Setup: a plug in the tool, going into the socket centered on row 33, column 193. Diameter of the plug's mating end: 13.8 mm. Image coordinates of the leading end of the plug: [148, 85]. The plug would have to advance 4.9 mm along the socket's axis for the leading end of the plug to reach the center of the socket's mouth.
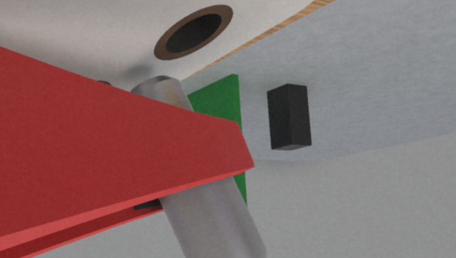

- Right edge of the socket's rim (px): [221, 17]
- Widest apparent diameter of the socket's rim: 64 px
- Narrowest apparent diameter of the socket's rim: 25 px
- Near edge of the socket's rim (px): [188, 21]
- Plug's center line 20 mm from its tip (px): [184, 164]
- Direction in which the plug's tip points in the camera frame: [-0.41, -0.90, 0.14]
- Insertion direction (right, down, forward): [-0.46, -0.87, 0.21]
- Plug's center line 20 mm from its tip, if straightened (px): [189, 161]
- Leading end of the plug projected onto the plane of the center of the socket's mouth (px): [139, 67]
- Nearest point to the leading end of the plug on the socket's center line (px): [203, 51]
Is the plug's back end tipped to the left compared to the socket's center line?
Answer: Yes
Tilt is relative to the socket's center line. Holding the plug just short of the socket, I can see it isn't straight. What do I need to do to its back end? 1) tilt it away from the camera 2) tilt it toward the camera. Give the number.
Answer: 2
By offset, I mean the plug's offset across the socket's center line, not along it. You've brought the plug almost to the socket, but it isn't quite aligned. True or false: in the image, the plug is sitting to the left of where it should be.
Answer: True
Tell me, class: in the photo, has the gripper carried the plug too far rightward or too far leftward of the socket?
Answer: It has carried it too far leftward.
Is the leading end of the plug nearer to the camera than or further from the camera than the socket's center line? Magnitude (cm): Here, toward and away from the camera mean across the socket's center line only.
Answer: 0.16 cm further
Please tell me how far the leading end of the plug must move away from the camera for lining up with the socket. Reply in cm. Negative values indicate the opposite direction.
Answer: -0.16
